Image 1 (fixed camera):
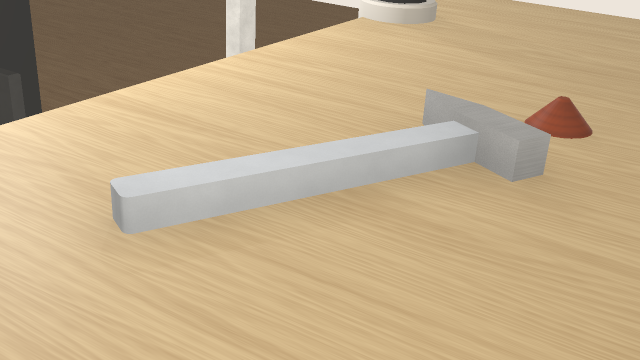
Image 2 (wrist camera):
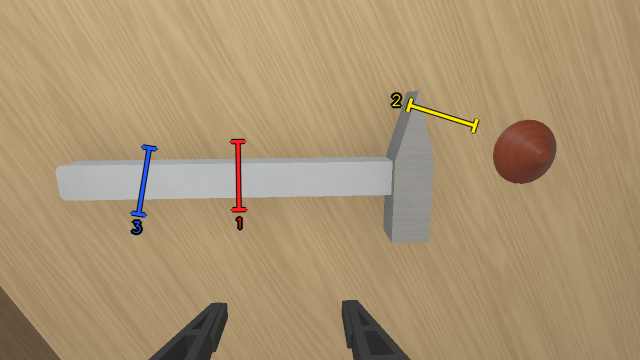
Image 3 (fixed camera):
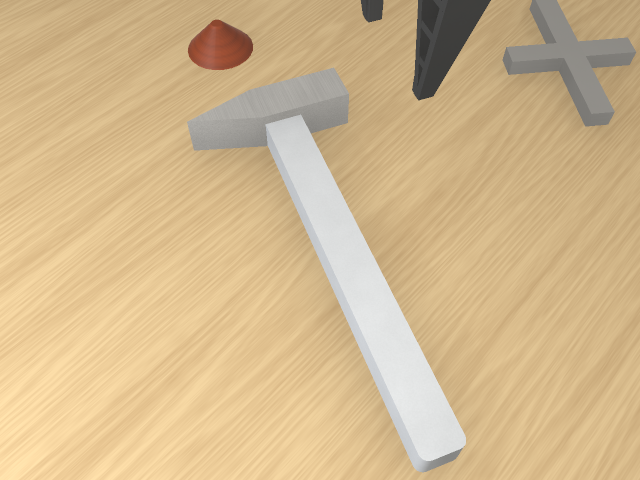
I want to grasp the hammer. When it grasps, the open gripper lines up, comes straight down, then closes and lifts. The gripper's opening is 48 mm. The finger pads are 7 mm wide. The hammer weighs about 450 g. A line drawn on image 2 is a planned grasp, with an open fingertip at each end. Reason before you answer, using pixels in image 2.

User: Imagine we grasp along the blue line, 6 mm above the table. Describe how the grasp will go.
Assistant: Open fingertips: [138, 214] and [149, 147]
Way in: clear.
The fingers overlap it by 13 mm from their tips.
Width at the pads: 25 mm
Once gripped, the pads press on it about 15° from head-on.
Weight: about 450 g
Center of mass: [385, 180], 165 mm horizontally from the middle of where it's gripped
That's more twist than the pads can resist.
Answer: It swings in the fingers, since they grip too far from its center of mass.
